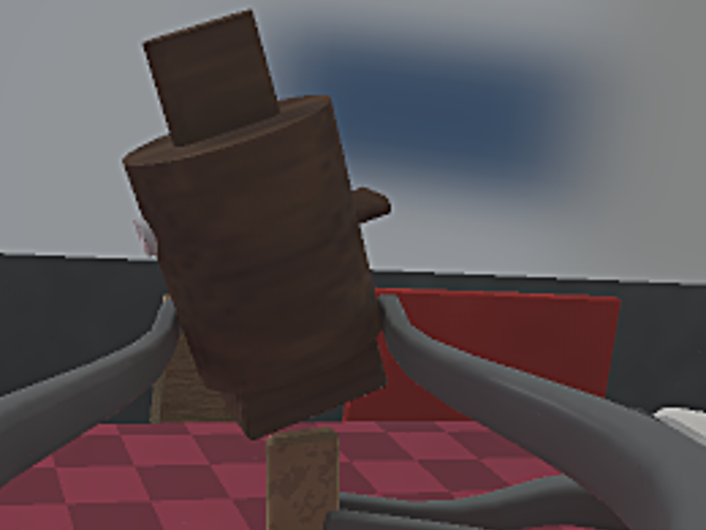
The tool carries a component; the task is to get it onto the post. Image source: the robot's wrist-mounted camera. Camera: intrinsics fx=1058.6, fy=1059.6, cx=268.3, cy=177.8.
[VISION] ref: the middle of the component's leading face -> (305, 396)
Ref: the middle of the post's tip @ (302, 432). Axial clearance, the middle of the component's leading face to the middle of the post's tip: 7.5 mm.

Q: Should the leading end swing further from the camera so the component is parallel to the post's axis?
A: No
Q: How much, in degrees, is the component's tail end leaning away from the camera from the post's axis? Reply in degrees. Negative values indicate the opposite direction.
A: -5
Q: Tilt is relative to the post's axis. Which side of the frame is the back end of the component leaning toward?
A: Left
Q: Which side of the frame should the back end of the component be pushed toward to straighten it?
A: Right
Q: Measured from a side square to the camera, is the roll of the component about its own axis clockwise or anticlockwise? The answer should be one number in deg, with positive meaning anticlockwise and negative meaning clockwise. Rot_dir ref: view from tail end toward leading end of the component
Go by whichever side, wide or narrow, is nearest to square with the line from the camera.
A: +13
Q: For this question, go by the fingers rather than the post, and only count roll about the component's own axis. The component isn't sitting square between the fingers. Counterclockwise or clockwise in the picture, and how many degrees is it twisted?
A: Counterclockwise, 18°
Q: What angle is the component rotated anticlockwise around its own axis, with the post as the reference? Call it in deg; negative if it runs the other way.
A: +1
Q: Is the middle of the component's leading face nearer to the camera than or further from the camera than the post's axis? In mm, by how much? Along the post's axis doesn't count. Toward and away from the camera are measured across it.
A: 4 mm nearer
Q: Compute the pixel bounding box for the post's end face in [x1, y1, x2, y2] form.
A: [271, 427, 332, 437]
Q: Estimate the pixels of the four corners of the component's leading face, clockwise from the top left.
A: (224, 407), (354, 355), (390, 385), (250, 443)
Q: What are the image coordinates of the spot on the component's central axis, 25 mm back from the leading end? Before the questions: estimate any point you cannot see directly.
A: (263, 250)
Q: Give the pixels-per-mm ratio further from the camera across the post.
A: 2.5
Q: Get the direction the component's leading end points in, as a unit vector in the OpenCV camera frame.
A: [0.27, 0.93, 0.23]
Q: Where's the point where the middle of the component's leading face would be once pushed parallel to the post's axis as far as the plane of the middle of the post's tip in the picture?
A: (306, 441)
